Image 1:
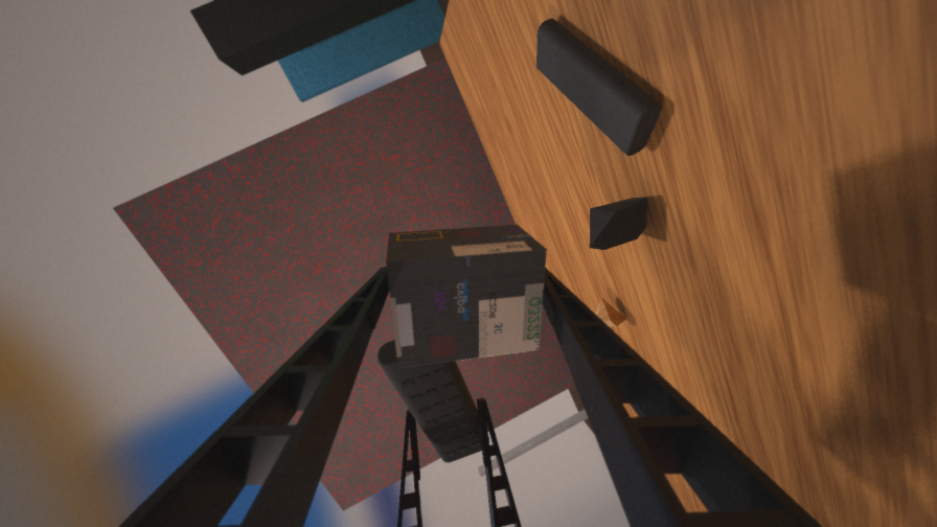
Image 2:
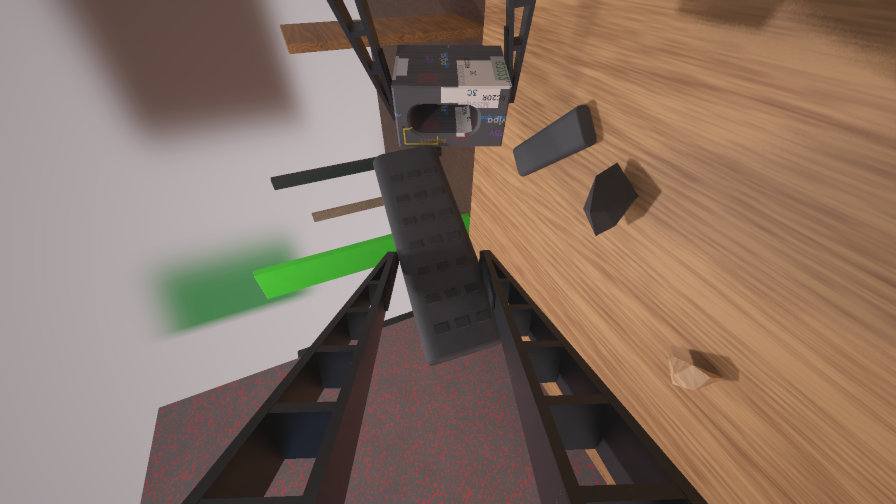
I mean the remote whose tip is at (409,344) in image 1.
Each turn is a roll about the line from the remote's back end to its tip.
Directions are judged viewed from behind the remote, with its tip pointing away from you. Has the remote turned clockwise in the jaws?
yes

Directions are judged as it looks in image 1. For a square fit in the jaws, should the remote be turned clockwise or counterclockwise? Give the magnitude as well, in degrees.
clockwise, 2°
